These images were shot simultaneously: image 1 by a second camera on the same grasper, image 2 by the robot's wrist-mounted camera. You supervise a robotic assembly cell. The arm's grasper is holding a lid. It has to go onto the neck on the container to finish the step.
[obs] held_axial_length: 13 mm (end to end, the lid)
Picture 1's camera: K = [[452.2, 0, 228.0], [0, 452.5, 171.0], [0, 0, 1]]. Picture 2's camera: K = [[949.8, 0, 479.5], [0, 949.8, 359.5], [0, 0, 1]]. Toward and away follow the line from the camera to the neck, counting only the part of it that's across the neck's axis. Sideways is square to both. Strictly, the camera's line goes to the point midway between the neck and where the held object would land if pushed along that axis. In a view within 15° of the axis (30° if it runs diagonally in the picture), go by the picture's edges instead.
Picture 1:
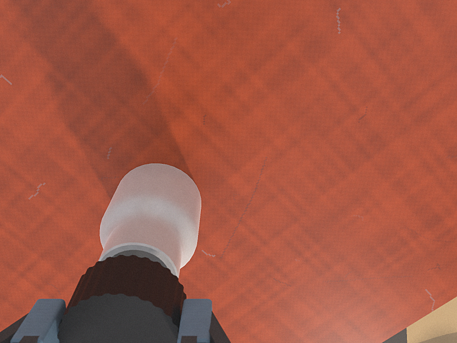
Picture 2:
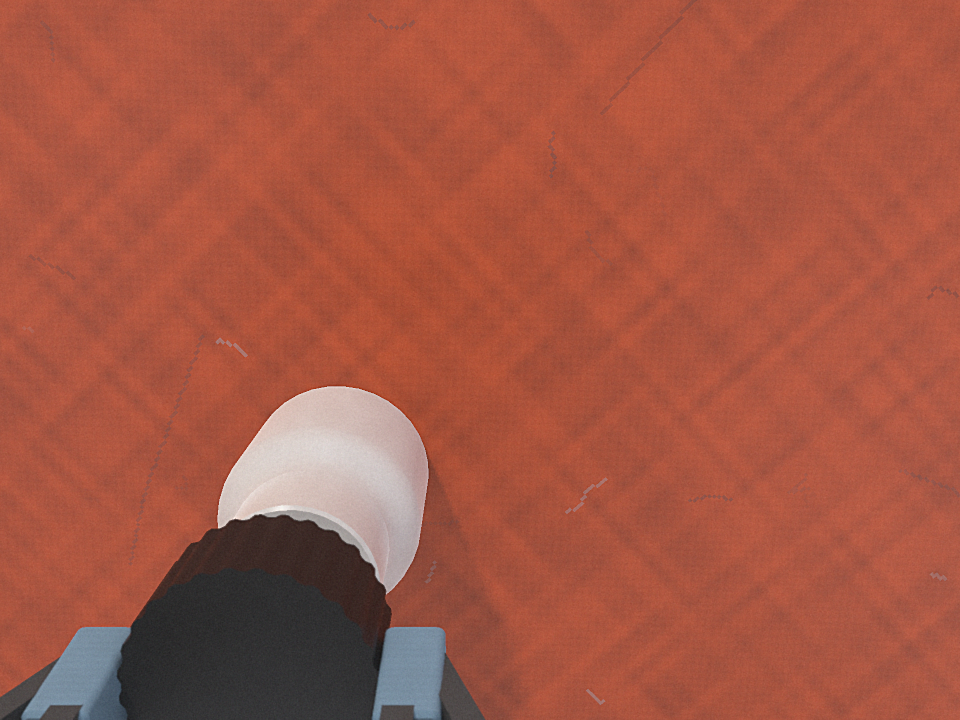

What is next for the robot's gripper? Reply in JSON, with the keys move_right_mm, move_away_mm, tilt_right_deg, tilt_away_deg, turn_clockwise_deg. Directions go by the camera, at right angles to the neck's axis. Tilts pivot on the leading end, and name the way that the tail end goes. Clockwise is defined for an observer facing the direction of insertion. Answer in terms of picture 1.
{"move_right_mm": -0.4, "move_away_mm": 0.1, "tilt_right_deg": 0, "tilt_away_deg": 0, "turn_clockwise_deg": 0}
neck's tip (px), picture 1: (136, 278)
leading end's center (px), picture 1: (131, 300)
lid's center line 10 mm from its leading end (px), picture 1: (123, 330)
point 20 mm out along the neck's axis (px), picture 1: (120, 335)
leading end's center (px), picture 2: (276, 622)
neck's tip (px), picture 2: (293, 587)
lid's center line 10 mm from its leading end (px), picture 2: (256, 670)
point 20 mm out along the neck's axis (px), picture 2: (256, 678)
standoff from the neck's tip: 8.4 mm
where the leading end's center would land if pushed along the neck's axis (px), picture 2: (290, 587)
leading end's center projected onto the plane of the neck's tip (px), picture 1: (138, 278)

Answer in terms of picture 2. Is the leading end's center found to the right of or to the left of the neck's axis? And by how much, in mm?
0.3 mm left
